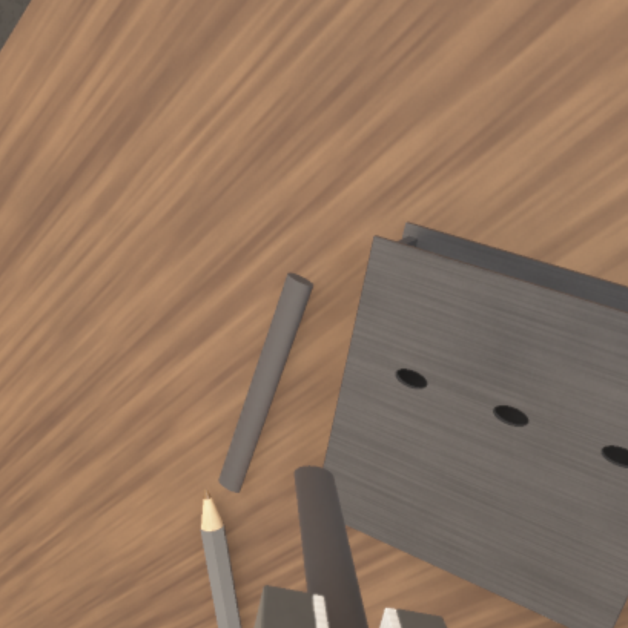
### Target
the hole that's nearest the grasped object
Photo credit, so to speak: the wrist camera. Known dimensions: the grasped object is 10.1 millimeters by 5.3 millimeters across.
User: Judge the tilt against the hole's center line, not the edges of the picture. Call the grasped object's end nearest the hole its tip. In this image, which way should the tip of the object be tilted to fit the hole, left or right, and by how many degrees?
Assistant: Right, 31 degrees
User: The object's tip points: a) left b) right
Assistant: a
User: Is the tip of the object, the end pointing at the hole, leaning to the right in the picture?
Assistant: No
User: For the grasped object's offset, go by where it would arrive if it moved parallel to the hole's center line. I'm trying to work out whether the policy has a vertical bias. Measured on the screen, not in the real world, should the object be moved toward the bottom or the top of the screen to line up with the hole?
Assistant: Top
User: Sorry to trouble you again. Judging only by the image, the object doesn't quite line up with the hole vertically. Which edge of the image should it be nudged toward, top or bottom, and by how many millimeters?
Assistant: Top, 8 mm
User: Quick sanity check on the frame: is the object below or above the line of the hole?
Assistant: Below
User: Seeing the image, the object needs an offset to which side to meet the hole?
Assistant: The right
